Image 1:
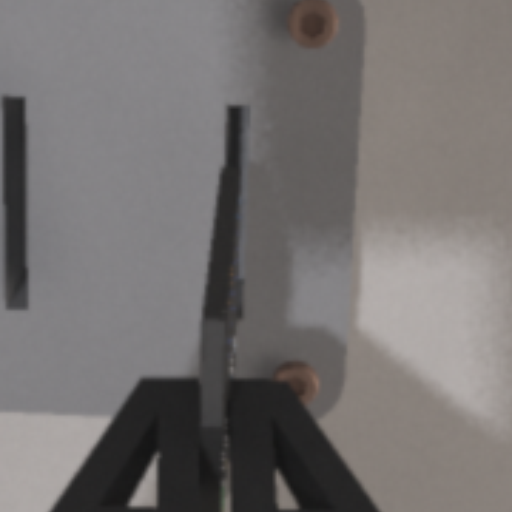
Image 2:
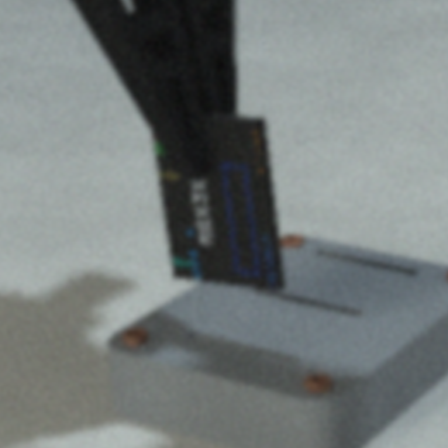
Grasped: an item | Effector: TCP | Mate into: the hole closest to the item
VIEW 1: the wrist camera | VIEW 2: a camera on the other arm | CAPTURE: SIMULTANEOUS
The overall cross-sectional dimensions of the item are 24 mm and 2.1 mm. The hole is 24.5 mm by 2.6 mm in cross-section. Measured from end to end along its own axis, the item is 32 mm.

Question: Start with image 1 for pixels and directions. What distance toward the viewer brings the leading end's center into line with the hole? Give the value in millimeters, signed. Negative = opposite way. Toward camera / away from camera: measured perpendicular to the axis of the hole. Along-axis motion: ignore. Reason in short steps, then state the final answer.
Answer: Image 1: leading end at [228, 275], hole at [234, 214]
Image 2: leading end at [228, 283], hole at [241, 346]
Let g be the gap along the axis, d the offset away from image 1's camera, and s the offset to the right in image 1
s ≈ 0.1 mm
In image 1 it looks 6.2 mm out along the axis: 0.32 g + 0.95 d = 6.2
In image 2 it looks 11.8 mm out along the axis: 0.9 g + 0.27 d - 0.33 s = 11.8
Solving: g = 12.4 mm, d = 2.3 mm
Answer: 2.3
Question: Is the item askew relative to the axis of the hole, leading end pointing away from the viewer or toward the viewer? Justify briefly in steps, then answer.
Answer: If it were straight, the item would be seen about 21° from end-on
It's seen about 26° from end-on
Its rear end leans 26 - 21 = 5° away from the viewer, so its leading end points toward the viewer
Answer: toward
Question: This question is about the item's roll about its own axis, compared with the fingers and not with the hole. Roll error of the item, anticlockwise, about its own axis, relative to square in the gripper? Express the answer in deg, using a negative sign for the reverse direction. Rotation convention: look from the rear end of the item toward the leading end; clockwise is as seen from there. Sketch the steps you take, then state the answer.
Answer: Across its leading end, its midline runs from [217, 275] to [238, 276]
Square in the fingers, that would run from [217, 275] to [238, 276]
So it's rolled about 0°
Answer: 0
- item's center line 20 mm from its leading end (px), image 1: [218, 374]
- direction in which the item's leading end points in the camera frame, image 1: [0.07, -0.42, 0.91]
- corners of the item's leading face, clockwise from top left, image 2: [173, 278], [179, 275], [285, 288], [279, 292]
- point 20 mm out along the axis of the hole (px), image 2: [236, 248]
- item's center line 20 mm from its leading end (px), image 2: [214, 180]
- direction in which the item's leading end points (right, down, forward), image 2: [0.08, 0.91, 0.41]
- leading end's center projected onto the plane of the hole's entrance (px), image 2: [231, 343]
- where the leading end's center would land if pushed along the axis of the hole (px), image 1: [232, 235]
